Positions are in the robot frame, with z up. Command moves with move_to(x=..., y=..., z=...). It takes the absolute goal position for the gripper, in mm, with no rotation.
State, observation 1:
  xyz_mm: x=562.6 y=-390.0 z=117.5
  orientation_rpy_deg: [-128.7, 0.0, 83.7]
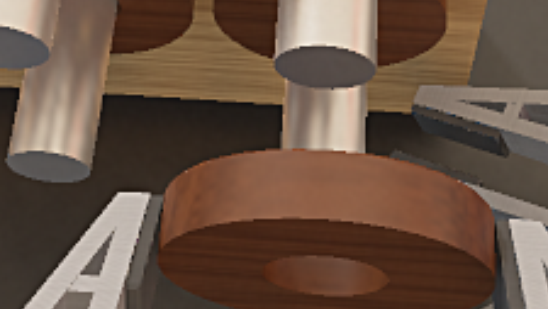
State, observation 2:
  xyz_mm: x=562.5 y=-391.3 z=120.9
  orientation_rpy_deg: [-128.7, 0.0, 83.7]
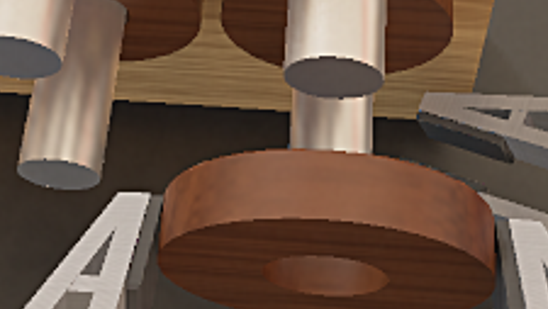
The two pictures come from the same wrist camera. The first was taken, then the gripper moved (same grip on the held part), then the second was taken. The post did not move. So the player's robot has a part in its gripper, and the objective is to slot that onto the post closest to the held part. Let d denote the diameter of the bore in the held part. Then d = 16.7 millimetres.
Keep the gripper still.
move_to(x=562.5, y=-391.3, z=120.9)
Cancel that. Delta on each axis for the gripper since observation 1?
x=-0.1 y=-1.3 z=3.4
